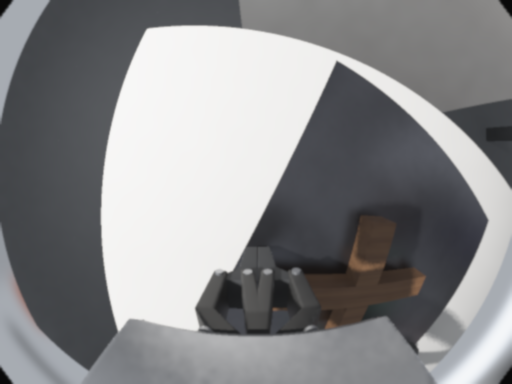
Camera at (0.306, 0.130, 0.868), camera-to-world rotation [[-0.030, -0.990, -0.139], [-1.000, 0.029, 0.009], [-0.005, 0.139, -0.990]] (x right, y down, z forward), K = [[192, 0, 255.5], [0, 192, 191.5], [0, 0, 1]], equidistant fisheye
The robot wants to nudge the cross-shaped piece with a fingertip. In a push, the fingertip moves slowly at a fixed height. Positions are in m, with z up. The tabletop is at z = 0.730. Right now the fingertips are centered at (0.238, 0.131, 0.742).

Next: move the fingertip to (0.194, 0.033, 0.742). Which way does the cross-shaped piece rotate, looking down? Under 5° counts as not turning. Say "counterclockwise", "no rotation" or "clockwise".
no rotation
